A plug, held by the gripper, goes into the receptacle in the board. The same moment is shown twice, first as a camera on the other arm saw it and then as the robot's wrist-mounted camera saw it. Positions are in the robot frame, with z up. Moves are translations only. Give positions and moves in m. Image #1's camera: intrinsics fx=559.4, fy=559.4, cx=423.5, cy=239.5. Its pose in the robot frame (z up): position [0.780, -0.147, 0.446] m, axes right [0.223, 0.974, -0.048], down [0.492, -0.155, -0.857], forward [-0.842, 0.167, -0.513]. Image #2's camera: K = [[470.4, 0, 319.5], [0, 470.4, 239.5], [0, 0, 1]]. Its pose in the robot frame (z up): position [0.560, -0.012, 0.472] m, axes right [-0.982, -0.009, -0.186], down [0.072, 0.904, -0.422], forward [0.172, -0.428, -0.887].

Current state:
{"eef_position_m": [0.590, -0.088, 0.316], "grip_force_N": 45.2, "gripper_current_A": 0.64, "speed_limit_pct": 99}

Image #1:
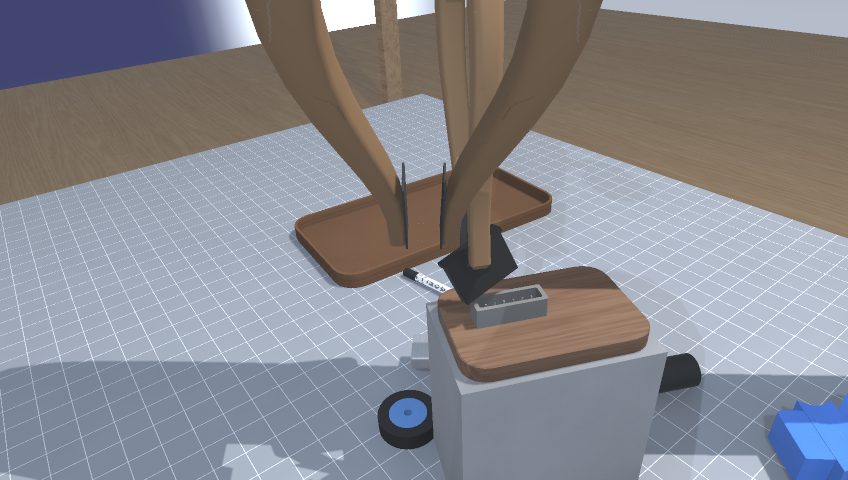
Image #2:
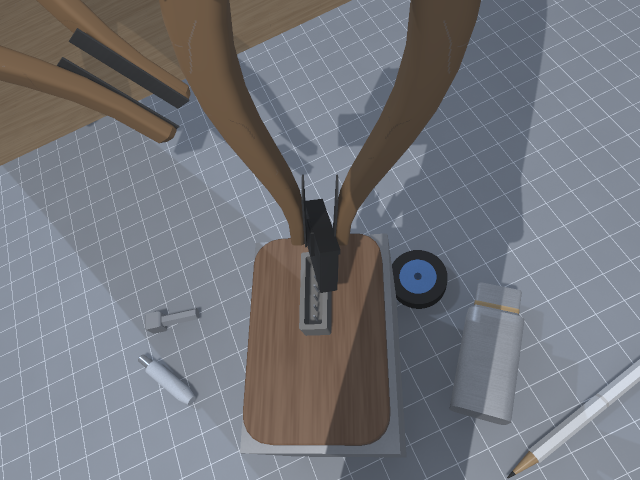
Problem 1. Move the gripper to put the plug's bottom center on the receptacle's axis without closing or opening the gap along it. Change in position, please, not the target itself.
[0.004, 0.007, 0.000]
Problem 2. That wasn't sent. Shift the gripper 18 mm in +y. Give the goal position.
[0.590, -0.070, 0.316]
